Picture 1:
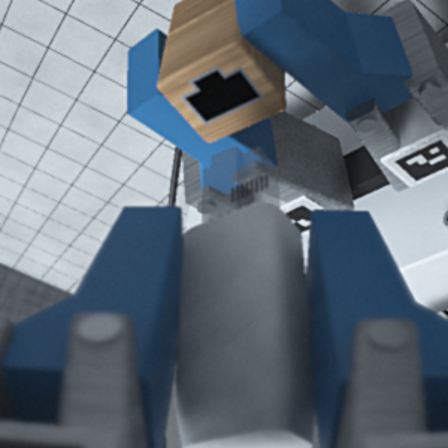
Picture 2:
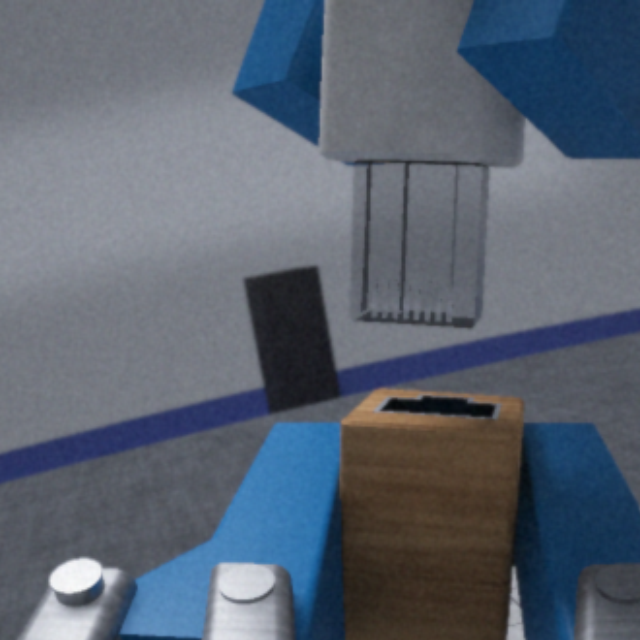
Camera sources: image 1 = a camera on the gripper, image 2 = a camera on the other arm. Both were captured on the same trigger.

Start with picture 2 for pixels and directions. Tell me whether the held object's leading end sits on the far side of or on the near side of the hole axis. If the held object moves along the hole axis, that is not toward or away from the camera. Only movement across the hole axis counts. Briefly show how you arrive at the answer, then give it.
Picture 2: leading end at (417, 319), hole at (439, 407)
Picture 1: leading end at (240, 168), hole at (222, 97)
Let g be the gap along the axis, d the offset away from picture 2's camera, and s the offset to the right in picture 2
s ≈ -2.5 mm
In picture 2 it looks 8.4 mm out along the axis: 0.98 g + 0.22 d = 8.4
In picture 1 it looks 12.5 mm out along the axis: 0.62 g - 0.56 d - 0.55 s = 12.5
Solving: g = 10.4 mm, d = -8.3 mm
Answer: near side
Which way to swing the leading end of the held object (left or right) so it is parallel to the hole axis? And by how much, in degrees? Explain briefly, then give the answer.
Leading end at (417, 319)
20 mm back along its center line: (426, 109)
If it were straight, that would be at (424, 111)
The difference has a component of 1.7 px right
At about 10.78 px/mm, that's 1.7 / 10.78 = 0.2 mm
Its tail end leans asin(0.2 / 20) = 1° that way, so its leading end points left
Answer: right, 1°
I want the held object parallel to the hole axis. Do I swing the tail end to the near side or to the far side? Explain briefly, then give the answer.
If it were straight, the held object would be seen about 84° from end-on
It's seen about 81° from end-on
Its tail end leans 84 - 81 = 3° to the near side, so its leading end points to the far side
Answer: far side
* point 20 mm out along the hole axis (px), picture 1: (217, 174)
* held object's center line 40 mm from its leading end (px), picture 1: (245, 377)
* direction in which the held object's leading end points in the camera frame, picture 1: [-0.02, -0.82, 0.57]
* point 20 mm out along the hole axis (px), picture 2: (445, 221)
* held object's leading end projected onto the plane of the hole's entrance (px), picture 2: (414, 425)
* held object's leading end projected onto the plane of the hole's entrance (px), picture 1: (241, 129)
